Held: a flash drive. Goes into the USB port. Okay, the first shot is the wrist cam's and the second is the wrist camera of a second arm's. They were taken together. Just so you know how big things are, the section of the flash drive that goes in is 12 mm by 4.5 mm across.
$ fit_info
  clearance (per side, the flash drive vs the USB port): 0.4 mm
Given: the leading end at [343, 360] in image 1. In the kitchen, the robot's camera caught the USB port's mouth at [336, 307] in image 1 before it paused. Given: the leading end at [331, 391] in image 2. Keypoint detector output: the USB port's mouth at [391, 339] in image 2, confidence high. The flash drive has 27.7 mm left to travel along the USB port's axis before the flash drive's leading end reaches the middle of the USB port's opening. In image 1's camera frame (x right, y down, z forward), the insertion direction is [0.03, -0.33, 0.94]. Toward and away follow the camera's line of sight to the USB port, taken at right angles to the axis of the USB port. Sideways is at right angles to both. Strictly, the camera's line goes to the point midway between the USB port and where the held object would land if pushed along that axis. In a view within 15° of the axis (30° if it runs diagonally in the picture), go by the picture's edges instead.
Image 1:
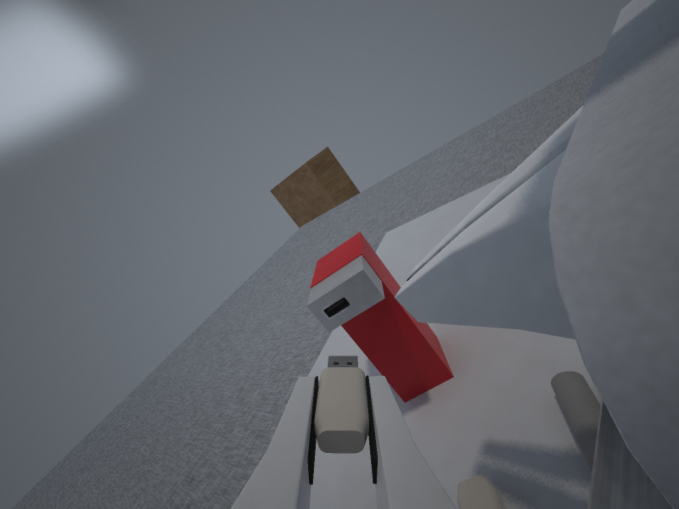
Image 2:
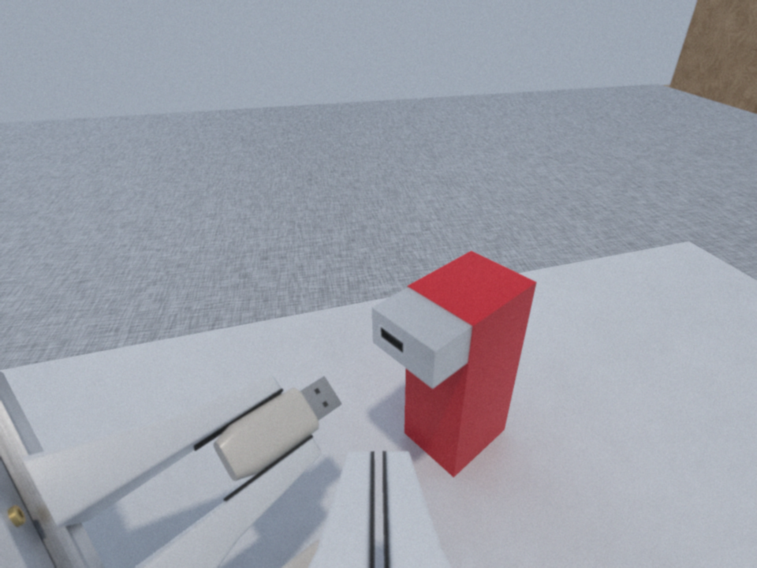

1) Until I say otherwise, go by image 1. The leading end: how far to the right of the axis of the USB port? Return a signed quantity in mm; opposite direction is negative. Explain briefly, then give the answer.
Leading end at [343, 360], USB port at [336, 307]
Gap along the axis ≈ 27.7 mm
Pushed straight in, it lands at [344, 324]
Its miss has a component of 8.6 px to the right
Scale that way ≈ 2.05 px/mm
Offset = 8.6 / 2.05 = 4.2 mm
Final answer: 4.2
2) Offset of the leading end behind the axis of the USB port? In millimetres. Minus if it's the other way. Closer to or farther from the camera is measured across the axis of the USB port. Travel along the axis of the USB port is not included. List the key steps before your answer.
Image 1: leading end at [343, 360], USB port at [336, 307]
Image 2: leading end at [331, 391], USB port at [391, 339]
Let g be the gap along the axis, d the offset away from image 1's camera, and s the offset to the right in image 1
s ≈ 4.2 mm
In image 1 it looks 21.2 mm out along the axis: 0.49 g + 0.87 d - 0.02 s = 21.2
In image 2 it looks 28.4 mm out along the axis: 0.86 g + 0.5 d = 28.4
Solving: g = 28.0 mm, d = 8.7 mm
Final answer: 8.7
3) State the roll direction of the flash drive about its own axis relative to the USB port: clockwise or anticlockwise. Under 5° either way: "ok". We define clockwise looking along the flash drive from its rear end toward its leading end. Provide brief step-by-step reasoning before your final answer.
Across its leading end, its midline runs from [328, 360] to [357, 360]
Matched to the USB port, that would run from [331, 367] to [354, 352]
So it's rolled about 36° clockwise
Final answer: clockwise
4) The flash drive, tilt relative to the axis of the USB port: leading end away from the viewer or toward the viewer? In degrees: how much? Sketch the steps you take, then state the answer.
Leading end at [343, 360]
30 mm back along its center line: [342, 411]
If it were straight, that would be at [340, 419]
The difference has a component of 7.8 px toward the viewer
At about 2.39 px/mm, that's 7.8 / 2.39 = 3.3 mm
Its rear end leans asin(3.3 / 30) = 6° that way, so its leading end points away from the viewer
Final answer: away, 6°
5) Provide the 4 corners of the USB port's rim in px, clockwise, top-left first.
[323, 310], [344, 296], [350, 304], [329, 318]
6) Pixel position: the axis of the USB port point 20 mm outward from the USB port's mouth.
[334, 330]
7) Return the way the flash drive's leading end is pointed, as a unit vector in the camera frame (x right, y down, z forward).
[0.01, -0.23, 0.97]
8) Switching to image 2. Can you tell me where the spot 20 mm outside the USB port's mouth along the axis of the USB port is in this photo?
[350, 365]
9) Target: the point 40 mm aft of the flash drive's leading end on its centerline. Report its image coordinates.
[231, 456]
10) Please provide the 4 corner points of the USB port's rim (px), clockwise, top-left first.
[380, 326], [403, 343], [403, 353], [380, 336]
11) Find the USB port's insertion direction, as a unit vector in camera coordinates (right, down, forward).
[0.75, -0.38, 0.54]
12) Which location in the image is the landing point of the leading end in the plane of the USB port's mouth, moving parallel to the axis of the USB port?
[387, 354]
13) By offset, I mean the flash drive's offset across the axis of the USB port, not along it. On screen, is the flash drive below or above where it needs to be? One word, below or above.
below
